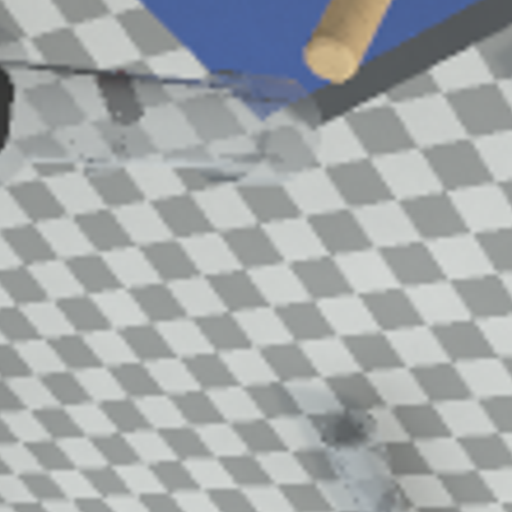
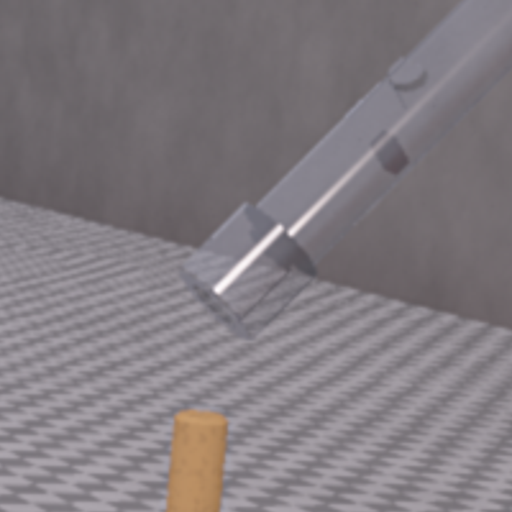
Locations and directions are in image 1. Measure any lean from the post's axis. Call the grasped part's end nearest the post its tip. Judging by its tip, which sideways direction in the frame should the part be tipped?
Left
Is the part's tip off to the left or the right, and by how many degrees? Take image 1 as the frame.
The right, 28°
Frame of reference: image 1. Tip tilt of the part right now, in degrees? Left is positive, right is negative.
-28°
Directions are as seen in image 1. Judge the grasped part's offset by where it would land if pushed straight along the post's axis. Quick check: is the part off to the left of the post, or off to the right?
It's off to the left.
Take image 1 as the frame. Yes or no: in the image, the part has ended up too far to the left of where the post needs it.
Yes
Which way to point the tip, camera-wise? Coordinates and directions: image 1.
Toward the camera.
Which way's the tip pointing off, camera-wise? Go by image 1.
Away from the camera.
